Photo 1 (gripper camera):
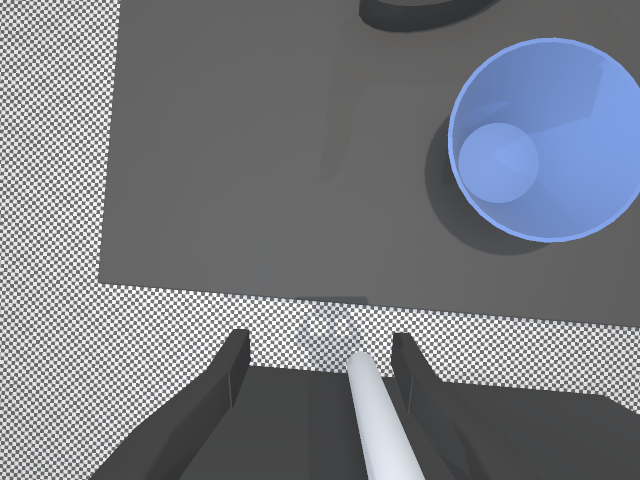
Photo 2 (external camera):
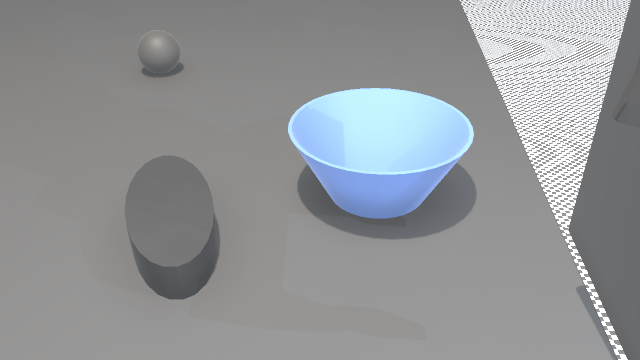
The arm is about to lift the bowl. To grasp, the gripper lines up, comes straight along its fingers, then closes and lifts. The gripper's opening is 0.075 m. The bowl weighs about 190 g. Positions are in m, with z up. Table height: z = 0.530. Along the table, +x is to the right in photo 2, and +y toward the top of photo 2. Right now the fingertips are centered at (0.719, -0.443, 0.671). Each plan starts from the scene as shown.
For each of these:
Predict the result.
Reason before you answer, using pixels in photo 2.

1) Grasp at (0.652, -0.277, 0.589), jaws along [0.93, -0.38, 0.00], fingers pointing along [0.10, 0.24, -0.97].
Open fingertips: (418, 134) and (505, 150)
Their height above the table: 0.059 m
Way in: clear.
The fingers overlap it by 0.013 m from their tips.
Width at the pads: 0.011 m
Once gripped, the pads press on it about 20° from head-on.
Weight: about 190 g
Center of mass: (377, 163)
That's more twist than the pads can resist.
Answer: It swings in the fingers, since they grip too far from its center of mass.

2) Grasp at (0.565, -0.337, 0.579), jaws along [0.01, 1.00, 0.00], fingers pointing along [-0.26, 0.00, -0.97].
Open fingertips: (366, 219) and (361, 166)
Their height above the table: 0.049 m
Way in: clear.
The fingers overlap it by 0.023 m from their tips.
Width at the pads: 0.017 m
Once gripped, the pads press on it about 15° from head-on.
Weight: about 190 g
Center of mass: (377, 163)
That's more twist than the pads can resist.
Answer: It swings in the fingers, since they grip too far from its center of mass.
